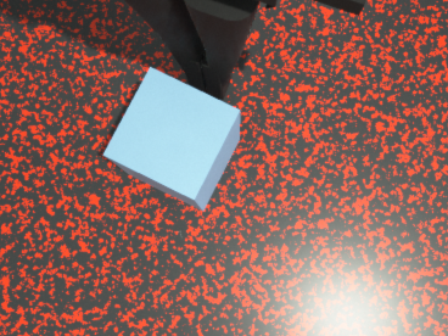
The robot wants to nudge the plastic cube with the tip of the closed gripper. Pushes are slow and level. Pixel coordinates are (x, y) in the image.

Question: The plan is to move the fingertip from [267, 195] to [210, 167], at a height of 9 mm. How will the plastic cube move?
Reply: It slides along with almost no turn.
